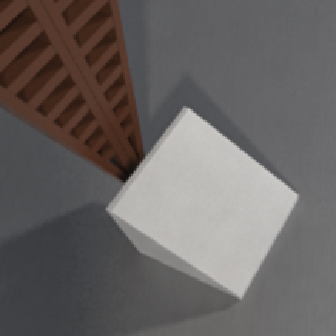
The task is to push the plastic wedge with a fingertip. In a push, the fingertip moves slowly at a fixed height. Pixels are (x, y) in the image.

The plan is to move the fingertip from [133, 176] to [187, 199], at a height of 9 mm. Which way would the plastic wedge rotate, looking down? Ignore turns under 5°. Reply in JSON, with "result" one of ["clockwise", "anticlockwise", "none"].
{"result": "none"}

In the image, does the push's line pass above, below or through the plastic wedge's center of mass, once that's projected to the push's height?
Through it

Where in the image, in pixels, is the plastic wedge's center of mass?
[201, 203]
